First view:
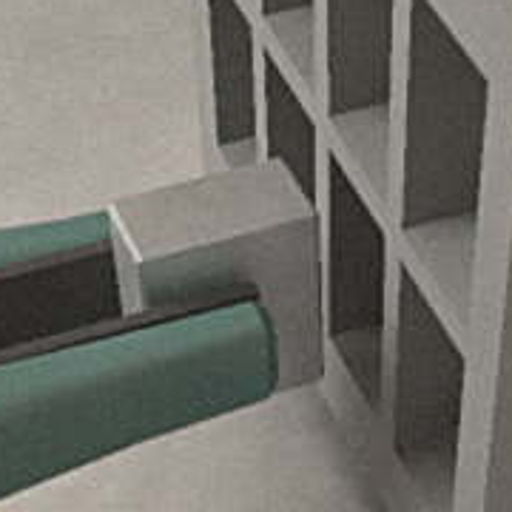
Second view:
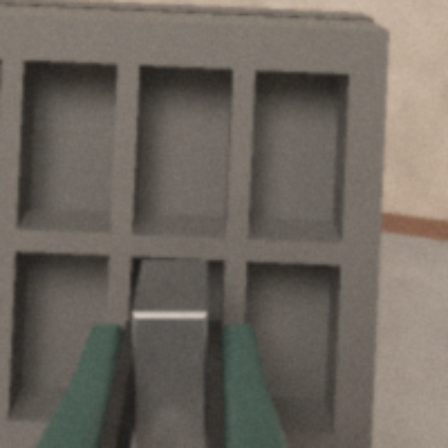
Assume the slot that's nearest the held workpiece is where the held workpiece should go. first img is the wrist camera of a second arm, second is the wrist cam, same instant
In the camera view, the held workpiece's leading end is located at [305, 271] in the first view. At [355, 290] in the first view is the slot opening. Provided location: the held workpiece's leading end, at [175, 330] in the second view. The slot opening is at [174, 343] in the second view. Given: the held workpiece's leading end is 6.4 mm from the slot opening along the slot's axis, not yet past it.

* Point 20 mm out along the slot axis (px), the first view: [198, 334]
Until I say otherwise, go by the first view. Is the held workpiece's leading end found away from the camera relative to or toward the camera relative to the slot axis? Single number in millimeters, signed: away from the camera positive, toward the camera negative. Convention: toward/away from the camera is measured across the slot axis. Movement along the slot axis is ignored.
-3.9
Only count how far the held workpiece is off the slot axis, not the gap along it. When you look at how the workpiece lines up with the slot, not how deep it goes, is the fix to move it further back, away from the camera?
Yes
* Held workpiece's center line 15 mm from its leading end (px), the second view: [171, 376]
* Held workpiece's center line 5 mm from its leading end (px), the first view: [265, 282]
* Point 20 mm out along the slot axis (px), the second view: [169, 405]
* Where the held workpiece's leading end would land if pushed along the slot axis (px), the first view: [356, 257]
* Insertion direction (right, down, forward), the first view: [0.92, -0.31, 0.25]
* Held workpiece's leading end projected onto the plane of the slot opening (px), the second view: [176, 313]
